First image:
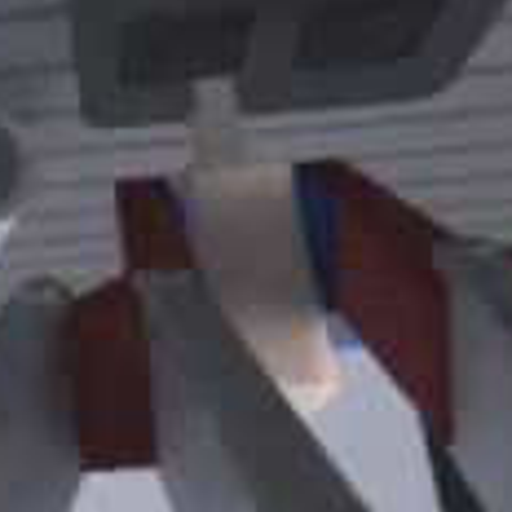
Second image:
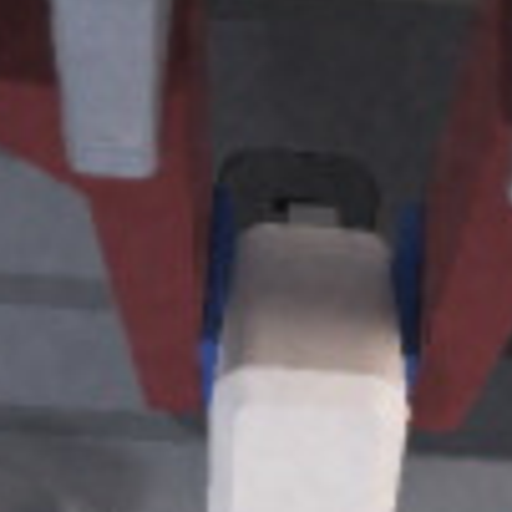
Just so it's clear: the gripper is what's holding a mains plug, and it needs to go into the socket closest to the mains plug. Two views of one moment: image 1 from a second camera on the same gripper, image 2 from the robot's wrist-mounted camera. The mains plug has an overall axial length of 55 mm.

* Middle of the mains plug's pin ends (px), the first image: [207, 93]
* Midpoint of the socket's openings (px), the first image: [183, 49]
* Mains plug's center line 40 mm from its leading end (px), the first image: [248, 319]
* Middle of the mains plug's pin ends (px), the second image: [309, 254]
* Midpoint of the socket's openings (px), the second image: [292, 249]
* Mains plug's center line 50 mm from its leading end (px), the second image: [304, 459]
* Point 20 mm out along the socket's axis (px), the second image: [287, 307]
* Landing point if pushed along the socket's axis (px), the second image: [311, 223]
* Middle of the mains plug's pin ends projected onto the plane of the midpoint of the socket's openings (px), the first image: [198, 37]
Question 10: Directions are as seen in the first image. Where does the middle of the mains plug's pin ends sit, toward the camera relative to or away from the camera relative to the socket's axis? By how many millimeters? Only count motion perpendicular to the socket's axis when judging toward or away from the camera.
Toward, 4 mm
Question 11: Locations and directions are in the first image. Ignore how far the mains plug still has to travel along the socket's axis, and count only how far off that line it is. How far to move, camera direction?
4 mm away from the camera.
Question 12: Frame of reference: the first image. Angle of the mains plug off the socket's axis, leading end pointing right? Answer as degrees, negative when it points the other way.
-1
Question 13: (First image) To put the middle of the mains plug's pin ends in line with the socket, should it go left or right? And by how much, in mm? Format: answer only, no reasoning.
Left, 3 mm
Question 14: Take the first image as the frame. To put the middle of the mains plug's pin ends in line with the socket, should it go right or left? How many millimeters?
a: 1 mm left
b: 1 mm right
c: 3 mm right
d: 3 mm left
d
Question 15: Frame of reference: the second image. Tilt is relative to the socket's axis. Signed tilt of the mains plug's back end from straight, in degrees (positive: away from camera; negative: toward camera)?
+2°
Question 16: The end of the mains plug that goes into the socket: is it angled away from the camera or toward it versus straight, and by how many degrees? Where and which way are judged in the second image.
Toward the camera, 2°
